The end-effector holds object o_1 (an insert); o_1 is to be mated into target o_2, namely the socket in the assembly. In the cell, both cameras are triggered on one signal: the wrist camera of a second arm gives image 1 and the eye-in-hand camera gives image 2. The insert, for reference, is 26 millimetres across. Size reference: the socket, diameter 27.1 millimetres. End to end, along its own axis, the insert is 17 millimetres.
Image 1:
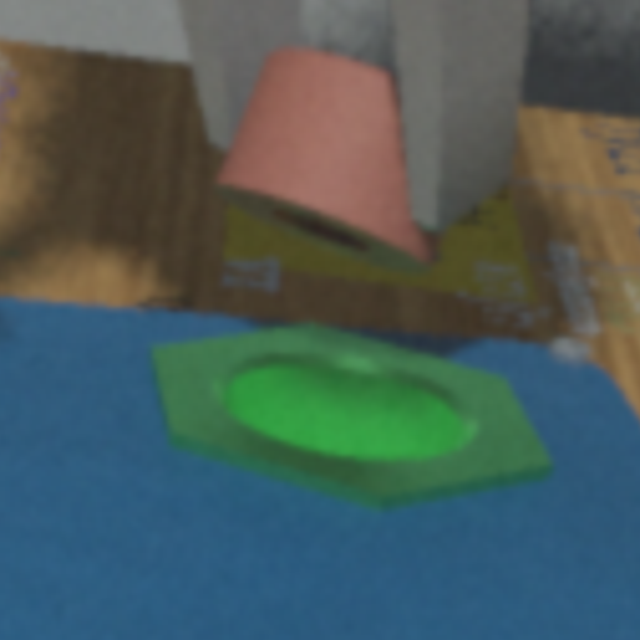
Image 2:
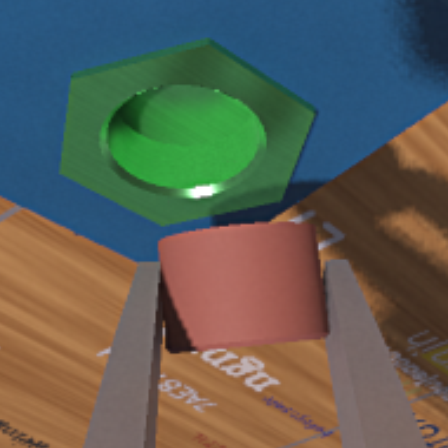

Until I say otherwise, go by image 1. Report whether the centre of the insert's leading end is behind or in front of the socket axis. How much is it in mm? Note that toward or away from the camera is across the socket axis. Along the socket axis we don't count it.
Behind, 8.1 mm
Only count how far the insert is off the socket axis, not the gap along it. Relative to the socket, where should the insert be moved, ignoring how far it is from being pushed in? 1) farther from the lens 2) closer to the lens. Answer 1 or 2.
2
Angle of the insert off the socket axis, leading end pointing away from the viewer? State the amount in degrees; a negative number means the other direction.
-27
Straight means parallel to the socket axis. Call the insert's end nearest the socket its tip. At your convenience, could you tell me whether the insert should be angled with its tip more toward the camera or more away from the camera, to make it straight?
Away
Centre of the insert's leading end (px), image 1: [321, 230]
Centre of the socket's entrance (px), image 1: [345, 403]
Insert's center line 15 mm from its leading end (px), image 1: [369, 107]
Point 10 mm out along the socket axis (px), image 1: [357, 319]
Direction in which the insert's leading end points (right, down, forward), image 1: [-0.38, 0.92, -0.13]
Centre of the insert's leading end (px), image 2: [236, 235]
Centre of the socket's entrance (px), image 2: [182, 144]
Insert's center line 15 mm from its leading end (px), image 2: [246, 332]
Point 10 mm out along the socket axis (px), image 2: [181, 189]
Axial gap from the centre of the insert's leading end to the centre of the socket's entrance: 16.9 mm
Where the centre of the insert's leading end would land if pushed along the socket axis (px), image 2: [234, 156]
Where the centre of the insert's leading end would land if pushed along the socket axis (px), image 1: [300, 369]
